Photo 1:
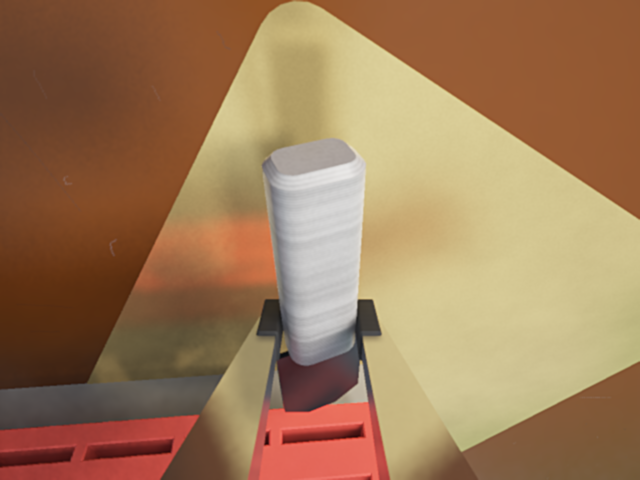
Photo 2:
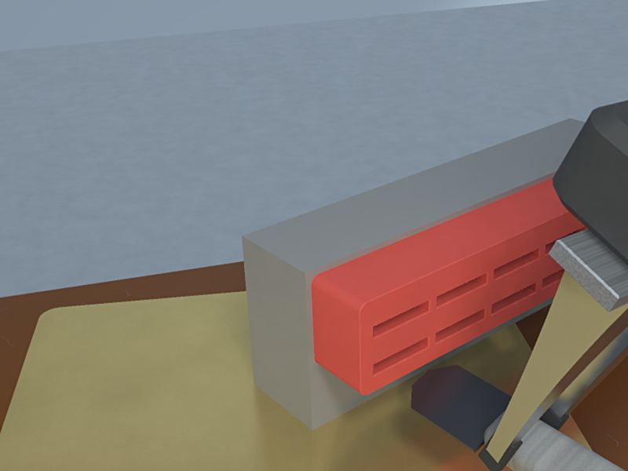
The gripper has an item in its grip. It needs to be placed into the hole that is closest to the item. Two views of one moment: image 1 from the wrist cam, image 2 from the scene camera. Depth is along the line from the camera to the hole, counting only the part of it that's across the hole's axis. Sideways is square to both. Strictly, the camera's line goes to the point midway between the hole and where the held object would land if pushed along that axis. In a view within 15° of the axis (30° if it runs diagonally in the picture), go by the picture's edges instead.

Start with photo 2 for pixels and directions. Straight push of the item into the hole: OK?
No. Turn the item 17° clockwise, as seen from its tail end. Move the item 3.8 mm toward the top of the picture and 3.6 mm toward the viewer. Then push it straight in.
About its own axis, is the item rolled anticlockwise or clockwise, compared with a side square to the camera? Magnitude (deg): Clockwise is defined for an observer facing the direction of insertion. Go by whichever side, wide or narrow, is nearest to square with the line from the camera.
Clockwise, 28°
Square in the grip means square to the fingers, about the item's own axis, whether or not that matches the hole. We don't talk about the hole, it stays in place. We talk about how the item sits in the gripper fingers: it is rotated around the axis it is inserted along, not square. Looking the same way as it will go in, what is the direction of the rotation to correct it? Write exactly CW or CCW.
CW
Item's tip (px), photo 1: (321, 405)
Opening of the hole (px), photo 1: (322, 432)
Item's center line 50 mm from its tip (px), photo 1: (319, 324)
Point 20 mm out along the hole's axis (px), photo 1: (322, 409)
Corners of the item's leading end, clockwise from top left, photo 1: (308, 409), (334, 399), (335, 402), (309, 412)
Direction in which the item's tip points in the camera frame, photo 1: [0.02, 0.75, 0.67]
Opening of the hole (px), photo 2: (402, 356)
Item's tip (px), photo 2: (420, 378)
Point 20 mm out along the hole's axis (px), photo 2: (436, 377)
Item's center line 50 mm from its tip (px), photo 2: (517, 439)
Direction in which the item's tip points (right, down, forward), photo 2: [-0.63, -0.34, 0.70]
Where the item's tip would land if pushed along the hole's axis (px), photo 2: (401, 366)
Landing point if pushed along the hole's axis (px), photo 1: (321, 419)
